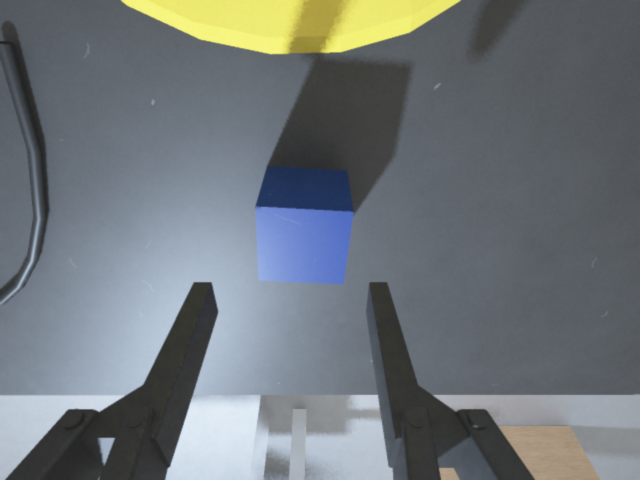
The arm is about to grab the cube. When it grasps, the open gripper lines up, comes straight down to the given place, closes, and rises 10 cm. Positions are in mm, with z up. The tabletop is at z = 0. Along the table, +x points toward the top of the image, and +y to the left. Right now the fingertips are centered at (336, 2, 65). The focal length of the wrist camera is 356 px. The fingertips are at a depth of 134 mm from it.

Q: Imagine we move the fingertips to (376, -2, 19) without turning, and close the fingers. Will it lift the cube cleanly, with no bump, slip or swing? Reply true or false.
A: false

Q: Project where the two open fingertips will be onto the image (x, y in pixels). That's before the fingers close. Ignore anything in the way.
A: (234, 148) and (371, 148)

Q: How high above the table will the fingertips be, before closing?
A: 19 mm
